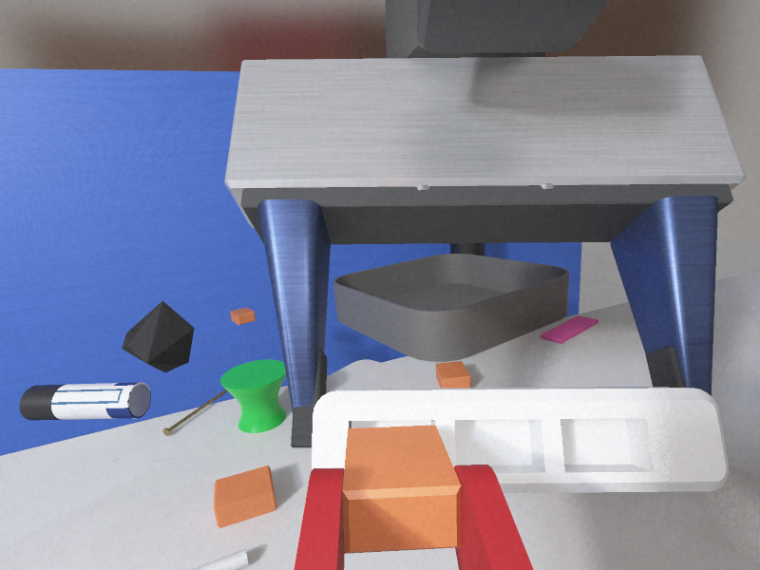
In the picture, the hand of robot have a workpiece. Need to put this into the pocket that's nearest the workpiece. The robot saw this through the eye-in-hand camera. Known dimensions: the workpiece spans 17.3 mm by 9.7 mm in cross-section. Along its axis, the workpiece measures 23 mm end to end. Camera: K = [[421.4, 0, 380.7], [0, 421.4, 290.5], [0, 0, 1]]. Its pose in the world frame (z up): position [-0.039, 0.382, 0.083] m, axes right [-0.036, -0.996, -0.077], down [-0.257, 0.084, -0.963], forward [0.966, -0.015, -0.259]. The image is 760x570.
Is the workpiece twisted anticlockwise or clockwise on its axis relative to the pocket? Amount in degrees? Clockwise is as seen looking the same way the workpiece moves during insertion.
anticlockwise, 1°
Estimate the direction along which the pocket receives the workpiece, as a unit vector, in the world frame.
[0.89, 0.00, -0.45]
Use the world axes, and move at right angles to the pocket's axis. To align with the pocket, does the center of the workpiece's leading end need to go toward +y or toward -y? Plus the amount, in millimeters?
0 mm
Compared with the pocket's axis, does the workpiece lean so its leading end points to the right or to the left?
left
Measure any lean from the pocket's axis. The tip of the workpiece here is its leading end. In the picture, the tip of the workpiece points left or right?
left
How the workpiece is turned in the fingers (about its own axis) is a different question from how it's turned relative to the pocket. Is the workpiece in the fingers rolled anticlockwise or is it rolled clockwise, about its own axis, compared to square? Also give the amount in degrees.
anticlockwise, 1°
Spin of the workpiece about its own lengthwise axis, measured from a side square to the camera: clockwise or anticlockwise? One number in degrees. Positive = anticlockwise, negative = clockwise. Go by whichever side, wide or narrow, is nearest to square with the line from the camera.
-7
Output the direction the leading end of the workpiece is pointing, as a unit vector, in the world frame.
[0.99, 0.02, -0.17]
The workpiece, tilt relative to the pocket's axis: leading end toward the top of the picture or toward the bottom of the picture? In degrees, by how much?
up, 17°
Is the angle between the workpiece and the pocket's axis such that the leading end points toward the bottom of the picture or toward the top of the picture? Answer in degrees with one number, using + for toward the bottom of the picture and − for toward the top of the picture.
-17
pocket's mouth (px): (392, 446)
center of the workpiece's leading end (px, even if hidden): (392, 448)
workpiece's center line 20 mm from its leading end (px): (401, 509)
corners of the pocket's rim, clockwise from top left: (348, 420), (435, 420), (437, 473), (348, 474)
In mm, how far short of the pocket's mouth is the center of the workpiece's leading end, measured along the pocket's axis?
Unclear from nearly end-on: about 0 to 7 mm. A look from the side would settle it.
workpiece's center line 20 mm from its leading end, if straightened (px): (395, 469)
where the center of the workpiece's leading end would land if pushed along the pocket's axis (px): (391, 446)
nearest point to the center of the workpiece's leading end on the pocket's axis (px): (392, 449)
